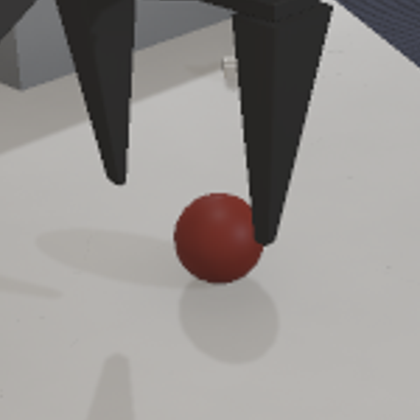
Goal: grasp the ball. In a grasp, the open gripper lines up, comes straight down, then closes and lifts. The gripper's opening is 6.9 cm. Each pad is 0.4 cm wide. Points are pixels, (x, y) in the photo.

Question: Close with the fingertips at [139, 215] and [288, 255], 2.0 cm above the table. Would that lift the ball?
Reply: Yes
